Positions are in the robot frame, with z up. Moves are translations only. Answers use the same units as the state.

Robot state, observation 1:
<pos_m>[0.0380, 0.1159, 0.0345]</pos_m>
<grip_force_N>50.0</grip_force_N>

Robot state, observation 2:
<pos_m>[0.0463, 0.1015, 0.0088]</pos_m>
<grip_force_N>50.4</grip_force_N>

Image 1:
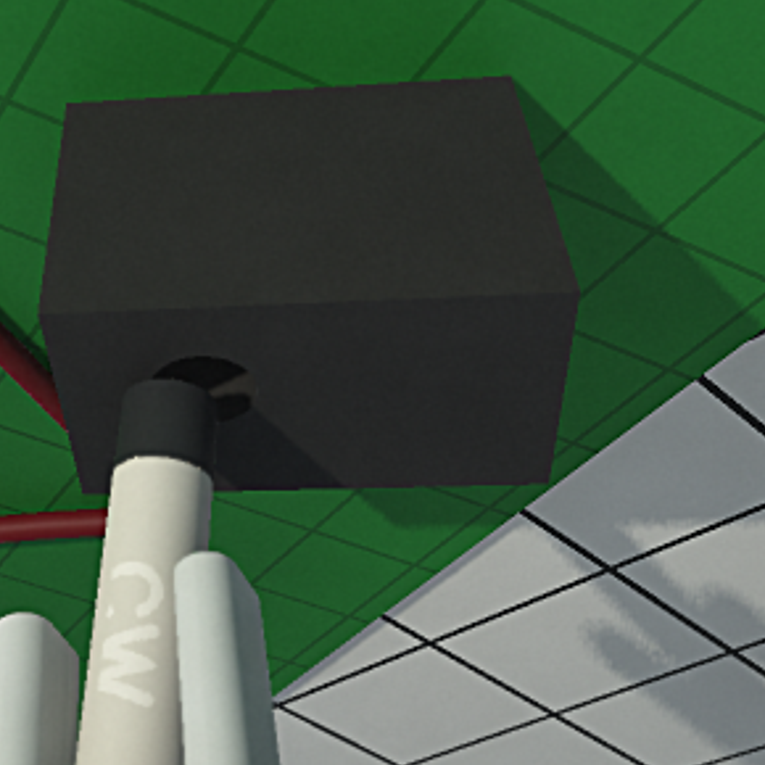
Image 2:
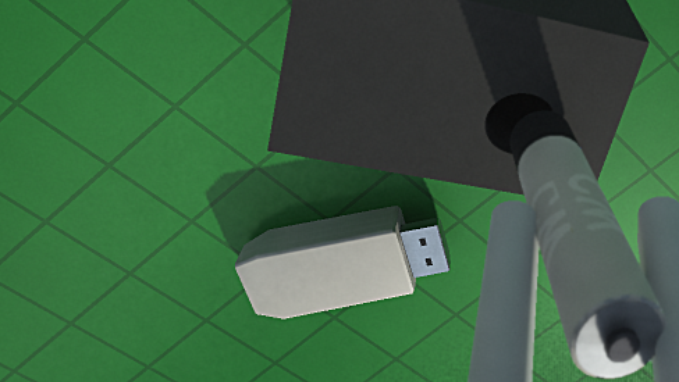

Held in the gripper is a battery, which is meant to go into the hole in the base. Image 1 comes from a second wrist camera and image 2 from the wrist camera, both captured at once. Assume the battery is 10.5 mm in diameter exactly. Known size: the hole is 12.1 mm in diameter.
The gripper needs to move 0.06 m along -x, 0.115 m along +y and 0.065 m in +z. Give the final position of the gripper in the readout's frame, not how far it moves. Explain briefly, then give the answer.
Now at [0.0463, 0.1015, 0.0088]
Move by [-0.0600, 0.1150, 0.0650]
x: 0.0463 - 0.0600 = -0.0137
y: 0.1015 + 0.1150 = 0.2165
z: 0.0088 + 0.0650 = 0.0738
So: [-0.0137, 0.2165, 0.0738]
